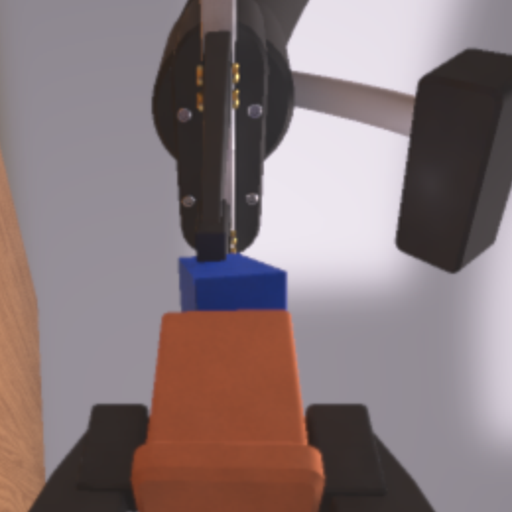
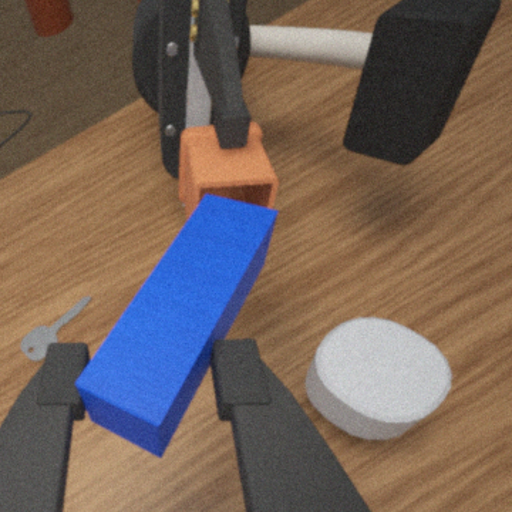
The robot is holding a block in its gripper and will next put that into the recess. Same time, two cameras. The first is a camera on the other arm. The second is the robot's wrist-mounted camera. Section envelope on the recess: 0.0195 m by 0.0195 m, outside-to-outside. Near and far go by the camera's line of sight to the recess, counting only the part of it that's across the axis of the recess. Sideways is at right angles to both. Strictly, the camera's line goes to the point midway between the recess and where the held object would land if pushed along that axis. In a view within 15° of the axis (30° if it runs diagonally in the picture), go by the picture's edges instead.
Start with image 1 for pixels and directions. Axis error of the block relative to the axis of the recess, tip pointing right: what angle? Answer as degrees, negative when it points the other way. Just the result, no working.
8
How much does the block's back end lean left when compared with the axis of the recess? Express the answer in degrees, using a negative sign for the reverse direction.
8
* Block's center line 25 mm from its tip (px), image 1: (225, 303)
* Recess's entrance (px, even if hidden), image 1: (225, 358)
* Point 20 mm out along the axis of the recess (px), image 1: (225, 293)
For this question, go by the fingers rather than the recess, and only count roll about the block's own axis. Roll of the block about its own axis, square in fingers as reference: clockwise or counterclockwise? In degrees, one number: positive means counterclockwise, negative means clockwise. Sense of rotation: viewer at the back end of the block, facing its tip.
2
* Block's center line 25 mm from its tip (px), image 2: (197, 295)
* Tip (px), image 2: (236, 229)
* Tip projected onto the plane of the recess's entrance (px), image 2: (230, 206)
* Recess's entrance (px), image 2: (231, 217)
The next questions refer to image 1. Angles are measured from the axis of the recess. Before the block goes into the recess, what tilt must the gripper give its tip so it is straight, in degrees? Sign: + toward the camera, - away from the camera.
-29°
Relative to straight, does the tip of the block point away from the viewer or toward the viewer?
toward
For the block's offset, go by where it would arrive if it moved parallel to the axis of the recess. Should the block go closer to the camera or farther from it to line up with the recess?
Closer
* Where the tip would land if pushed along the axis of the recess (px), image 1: (243, 360)
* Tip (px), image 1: (242, 321)
